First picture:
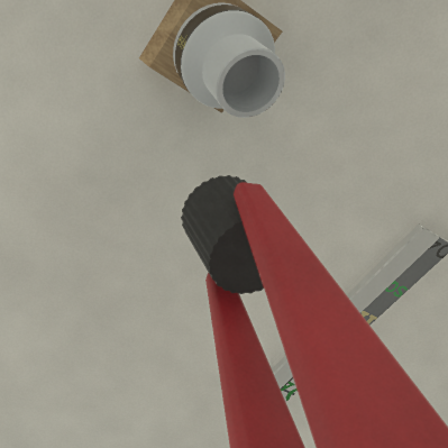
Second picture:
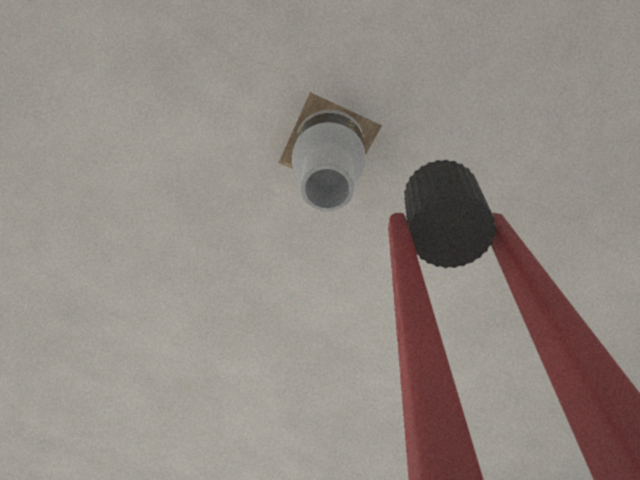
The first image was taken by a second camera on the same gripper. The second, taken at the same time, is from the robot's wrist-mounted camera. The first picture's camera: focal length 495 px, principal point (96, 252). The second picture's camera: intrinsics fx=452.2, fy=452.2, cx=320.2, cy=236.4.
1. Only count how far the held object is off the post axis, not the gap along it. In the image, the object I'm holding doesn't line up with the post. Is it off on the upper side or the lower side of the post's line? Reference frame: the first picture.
lower
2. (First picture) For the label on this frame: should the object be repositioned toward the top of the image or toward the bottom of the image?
Top
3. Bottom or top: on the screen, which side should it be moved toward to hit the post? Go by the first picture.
top
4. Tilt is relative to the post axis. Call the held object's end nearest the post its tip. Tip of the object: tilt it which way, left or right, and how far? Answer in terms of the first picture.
4.6° to the right
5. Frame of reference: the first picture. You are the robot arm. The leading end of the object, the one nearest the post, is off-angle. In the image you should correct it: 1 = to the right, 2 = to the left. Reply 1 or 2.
1
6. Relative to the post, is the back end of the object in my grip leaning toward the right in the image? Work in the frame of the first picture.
Yes
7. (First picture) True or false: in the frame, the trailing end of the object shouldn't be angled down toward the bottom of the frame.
False
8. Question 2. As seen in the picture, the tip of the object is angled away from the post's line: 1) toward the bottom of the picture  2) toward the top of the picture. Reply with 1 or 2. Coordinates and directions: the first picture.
1
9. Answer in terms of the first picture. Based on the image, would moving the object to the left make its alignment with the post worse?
Yes
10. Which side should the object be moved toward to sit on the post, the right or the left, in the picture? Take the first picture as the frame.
right
